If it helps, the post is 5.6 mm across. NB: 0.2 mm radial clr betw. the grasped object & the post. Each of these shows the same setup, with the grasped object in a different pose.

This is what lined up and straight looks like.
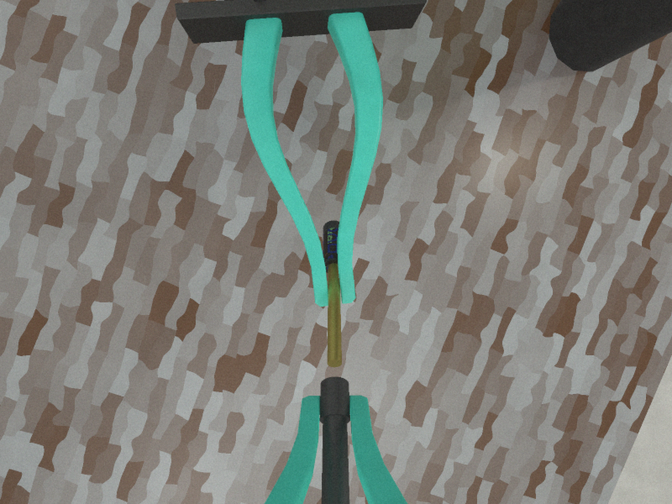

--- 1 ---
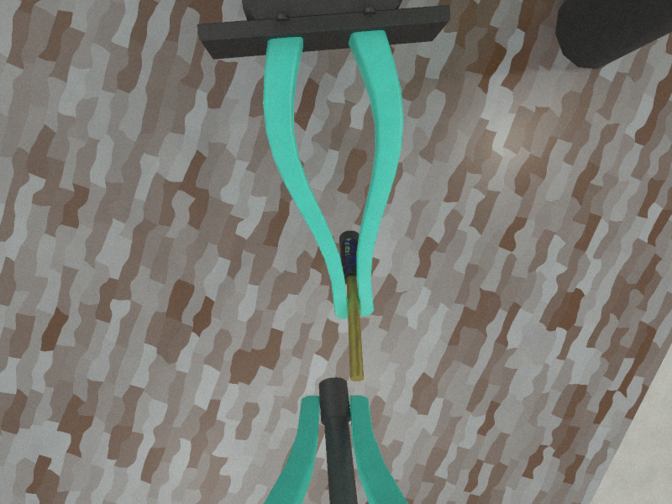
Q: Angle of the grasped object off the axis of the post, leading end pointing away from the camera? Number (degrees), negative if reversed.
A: 0

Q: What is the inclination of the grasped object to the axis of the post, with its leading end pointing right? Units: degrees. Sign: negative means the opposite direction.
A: -5

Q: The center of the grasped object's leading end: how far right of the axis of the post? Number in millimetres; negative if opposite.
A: -9

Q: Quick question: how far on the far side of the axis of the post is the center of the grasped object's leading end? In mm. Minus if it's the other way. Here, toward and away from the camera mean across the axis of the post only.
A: -13
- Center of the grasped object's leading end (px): [332, 383]
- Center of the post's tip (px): [357, 378]
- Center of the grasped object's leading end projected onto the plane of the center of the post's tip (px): [332, 364]

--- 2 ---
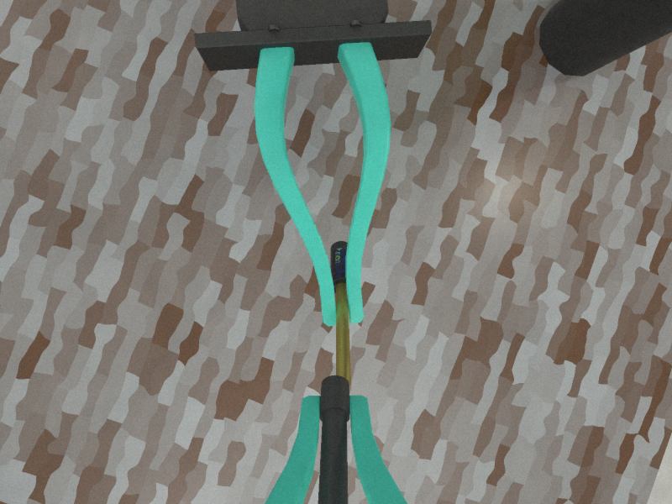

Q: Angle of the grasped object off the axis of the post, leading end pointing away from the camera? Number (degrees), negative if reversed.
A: 7

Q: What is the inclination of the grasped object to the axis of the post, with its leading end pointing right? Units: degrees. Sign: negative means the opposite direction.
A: 1

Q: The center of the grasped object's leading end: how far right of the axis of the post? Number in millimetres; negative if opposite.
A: -3

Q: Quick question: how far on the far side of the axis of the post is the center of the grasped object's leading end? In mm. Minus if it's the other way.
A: -1
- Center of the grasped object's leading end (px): [335, 384]
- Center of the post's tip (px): [343, 383]
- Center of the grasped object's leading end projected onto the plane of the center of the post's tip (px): [335, 382]
